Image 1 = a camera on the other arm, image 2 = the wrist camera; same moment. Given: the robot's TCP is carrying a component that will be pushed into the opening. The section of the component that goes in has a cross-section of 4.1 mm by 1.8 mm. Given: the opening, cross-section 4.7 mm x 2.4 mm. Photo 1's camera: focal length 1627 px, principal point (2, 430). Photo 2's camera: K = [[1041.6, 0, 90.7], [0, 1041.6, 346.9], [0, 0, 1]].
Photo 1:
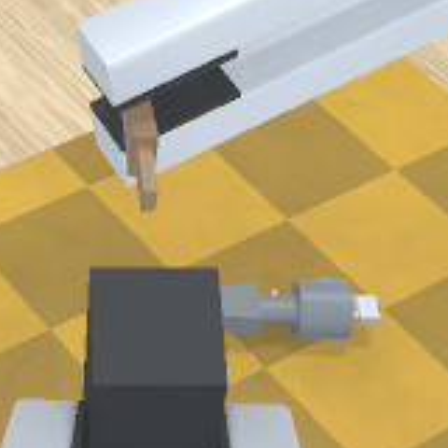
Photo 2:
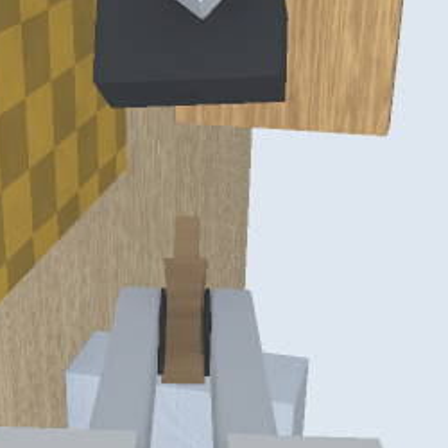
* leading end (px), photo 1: (149, 201)
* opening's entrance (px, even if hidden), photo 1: (131, 358)
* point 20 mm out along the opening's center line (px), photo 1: (125, 229)
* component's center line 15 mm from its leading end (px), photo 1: (136, 114)
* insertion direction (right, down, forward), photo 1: [-0.01, 0.84, -0.54]
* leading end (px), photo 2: (187, 216)
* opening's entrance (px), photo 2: (185, 95)
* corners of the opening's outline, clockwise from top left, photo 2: (171, 94), (197, 93), (199, 97), (173, 98)
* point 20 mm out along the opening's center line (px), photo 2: (181, 203)
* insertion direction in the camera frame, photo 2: [0.05, -0.99, 0.10]
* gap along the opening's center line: 2.31 cm
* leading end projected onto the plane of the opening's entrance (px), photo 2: (192, 89)
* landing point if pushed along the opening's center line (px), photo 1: (157, 350)
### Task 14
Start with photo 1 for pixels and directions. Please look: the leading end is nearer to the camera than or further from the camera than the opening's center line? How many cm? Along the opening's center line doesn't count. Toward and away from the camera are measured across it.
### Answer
nearer, 0.14 cm
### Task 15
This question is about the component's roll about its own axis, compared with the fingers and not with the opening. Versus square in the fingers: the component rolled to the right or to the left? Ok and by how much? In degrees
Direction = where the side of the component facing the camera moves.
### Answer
right, 11°
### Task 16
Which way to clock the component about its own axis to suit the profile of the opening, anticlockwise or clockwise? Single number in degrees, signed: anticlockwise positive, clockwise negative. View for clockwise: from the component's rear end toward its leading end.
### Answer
-2
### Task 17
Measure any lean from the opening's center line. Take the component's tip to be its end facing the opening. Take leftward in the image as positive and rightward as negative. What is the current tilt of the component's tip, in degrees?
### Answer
-4°
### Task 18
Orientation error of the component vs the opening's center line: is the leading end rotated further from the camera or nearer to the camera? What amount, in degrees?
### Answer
0°
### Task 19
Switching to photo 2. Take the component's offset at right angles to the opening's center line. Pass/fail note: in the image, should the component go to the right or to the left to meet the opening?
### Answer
To the left
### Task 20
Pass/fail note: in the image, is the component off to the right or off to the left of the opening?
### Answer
Off to the right
